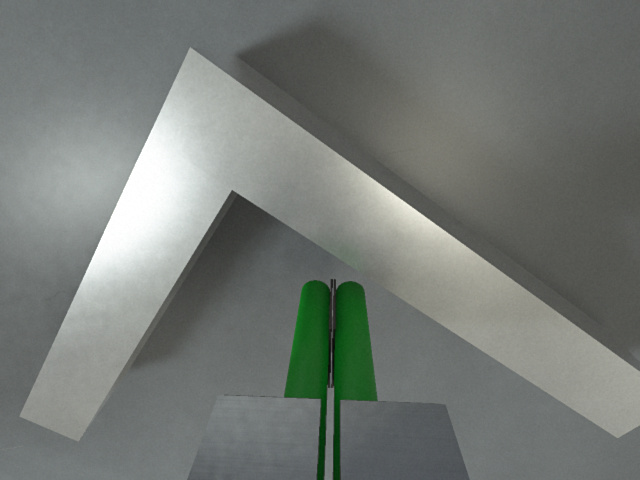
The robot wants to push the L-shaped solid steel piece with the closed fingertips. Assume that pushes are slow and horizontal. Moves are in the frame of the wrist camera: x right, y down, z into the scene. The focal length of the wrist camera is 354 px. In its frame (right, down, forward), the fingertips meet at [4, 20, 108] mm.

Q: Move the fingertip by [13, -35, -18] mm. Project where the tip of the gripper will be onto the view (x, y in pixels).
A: [384, 181]

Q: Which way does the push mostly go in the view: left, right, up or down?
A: up

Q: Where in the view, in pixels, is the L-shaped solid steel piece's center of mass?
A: [304, 272]

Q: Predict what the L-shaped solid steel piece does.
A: It slides, and turns counterclockwise by about 10° (seen from above).

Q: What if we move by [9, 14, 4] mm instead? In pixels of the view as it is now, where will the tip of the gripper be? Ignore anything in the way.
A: [360, 348]
